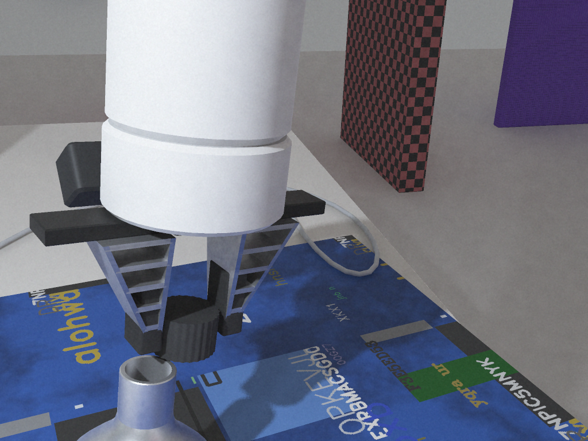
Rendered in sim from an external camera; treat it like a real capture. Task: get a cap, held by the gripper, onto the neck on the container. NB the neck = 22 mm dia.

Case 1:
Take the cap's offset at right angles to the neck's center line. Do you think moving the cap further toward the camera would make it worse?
No

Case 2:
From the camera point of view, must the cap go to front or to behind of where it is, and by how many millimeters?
To front, 14.0 mm

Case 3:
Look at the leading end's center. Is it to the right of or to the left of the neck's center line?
right

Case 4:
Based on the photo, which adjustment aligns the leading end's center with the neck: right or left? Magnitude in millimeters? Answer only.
left, 12.7 mm

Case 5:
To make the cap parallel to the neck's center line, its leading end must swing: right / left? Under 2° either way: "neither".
neither

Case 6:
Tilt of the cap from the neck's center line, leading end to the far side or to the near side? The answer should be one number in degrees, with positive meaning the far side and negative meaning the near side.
-1
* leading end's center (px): [182, 346]
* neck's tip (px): [148, 368]
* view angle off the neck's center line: 59°
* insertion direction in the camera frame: [-0.13, 0.94, 0.31]
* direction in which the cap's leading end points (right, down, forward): [-0.15, 0.95, 0.29]
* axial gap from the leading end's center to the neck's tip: 2.9 mm
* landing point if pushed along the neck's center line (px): [181, 352]
